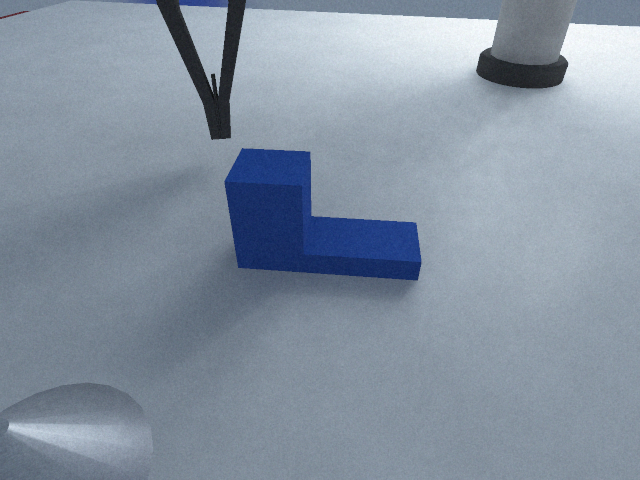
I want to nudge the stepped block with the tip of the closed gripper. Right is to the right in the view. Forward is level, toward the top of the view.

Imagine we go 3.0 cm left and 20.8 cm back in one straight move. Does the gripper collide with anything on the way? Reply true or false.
true
